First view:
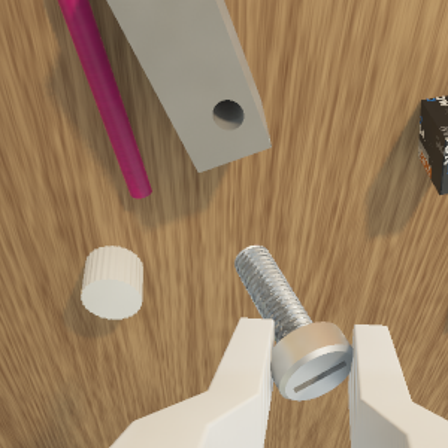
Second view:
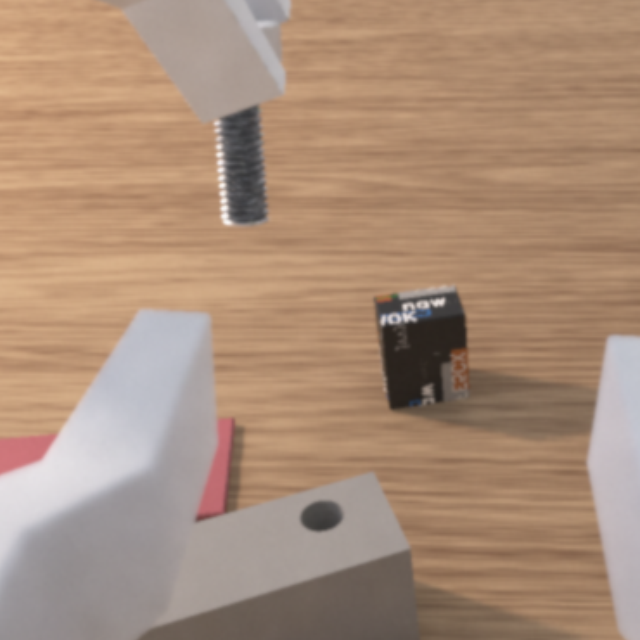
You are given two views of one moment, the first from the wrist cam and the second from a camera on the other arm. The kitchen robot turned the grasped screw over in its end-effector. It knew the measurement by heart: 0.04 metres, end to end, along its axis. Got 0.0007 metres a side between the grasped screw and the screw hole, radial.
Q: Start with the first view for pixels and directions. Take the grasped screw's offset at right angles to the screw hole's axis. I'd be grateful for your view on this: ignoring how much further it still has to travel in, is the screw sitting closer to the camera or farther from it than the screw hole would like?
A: closer
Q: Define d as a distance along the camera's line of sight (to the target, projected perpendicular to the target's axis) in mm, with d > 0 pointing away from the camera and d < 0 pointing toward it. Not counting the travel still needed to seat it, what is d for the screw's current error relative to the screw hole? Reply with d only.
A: -5.6
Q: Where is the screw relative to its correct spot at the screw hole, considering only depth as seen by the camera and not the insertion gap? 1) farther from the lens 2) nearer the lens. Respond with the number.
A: 2
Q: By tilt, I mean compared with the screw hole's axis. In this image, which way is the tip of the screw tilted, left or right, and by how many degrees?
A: Left, 16 degrees
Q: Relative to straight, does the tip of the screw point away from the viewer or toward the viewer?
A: toward
